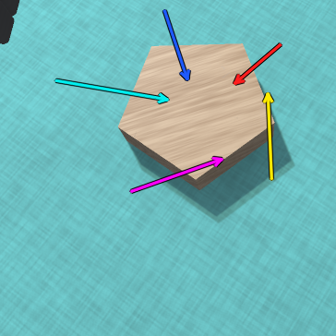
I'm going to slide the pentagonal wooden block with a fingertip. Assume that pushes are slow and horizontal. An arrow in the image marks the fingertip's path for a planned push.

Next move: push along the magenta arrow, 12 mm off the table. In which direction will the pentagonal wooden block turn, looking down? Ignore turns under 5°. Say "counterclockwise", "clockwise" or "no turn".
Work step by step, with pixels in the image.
The push goes from [131, 191] to [221, 159].
In the image, it goes mostly right.
The center of mass is at [198, 109].
The push's line passes below the center of mass.
Pushing right, below the center of mass, turns it counterclockwise.
Answer: counterclockwise
